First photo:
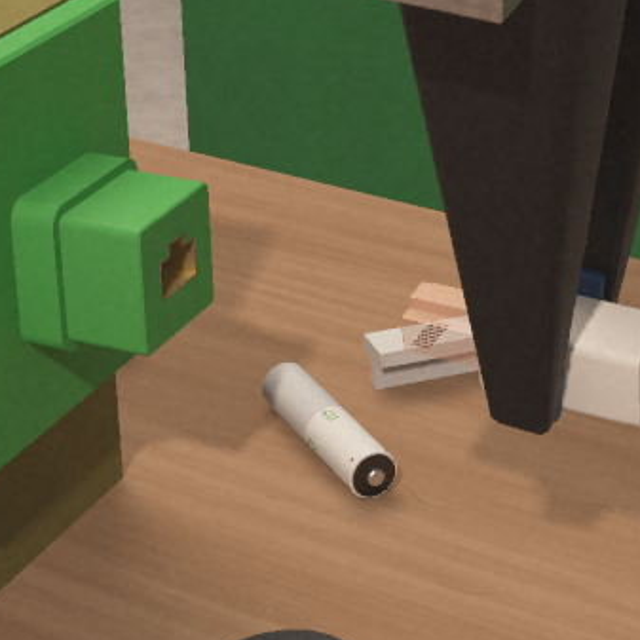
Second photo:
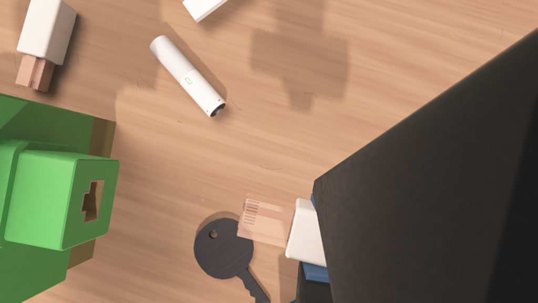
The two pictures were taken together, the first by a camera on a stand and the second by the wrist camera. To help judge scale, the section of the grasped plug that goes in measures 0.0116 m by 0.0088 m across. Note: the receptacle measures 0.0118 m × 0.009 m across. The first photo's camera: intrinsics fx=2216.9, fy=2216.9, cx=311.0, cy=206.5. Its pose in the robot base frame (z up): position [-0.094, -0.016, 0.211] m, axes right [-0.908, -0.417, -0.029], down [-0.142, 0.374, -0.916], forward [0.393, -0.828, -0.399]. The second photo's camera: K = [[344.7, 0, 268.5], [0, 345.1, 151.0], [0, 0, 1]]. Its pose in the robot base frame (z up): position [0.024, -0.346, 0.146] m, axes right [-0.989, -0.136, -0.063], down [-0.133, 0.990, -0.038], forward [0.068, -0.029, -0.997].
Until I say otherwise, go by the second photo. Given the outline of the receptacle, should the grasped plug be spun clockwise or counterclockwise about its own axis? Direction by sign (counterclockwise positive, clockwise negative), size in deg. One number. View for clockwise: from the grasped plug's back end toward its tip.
-8
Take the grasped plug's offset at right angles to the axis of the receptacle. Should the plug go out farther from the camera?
No
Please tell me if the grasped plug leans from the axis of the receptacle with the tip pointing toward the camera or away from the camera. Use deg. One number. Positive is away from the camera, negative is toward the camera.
-1
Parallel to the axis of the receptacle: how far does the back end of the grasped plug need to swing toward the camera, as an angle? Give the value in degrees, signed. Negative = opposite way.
1
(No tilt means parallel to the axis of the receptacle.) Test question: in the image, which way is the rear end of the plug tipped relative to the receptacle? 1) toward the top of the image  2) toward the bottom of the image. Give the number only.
2
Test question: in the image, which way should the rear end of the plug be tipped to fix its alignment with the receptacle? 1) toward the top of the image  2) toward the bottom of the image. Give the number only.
1
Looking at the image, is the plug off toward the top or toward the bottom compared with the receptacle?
It's off toward the top of the image.
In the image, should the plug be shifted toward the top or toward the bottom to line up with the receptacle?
Toward the bottom
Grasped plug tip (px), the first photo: (417, 315)
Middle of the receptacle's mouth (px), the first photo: (178, 268)
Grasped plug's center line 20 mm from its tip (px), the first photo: (523, 340)
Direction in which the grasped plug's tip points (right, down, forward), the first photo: [-0.86, -0.19, 0.47]
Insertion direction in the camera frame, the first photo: [-0.90, -0.15, 0.42]
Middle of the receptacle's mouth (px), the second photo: (94, 200)
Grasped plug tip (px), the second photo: (242, 213)
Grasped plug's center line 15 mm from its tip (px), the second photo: (291, 225)
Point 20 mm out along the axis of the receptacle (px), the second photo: (158, 212)
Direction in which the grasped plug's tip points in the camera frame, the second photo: [-0.97, -0.23, 0.06]
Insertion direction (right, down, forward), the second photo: [-0.98, -0.16, 0.07]
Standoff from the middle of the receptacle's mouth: 44.7 mm
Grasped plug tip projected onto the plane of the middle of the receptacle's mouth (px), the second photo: (100, 188)
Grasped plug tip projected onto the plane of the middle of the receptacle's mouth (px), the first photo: (188, 272)
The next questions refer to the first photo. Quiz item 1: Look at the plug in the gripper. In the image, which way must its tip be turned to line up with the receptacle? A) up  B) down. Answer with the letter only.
B
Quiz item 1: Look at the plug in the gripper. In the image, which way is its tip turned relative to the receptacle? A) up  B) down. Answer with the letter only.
A
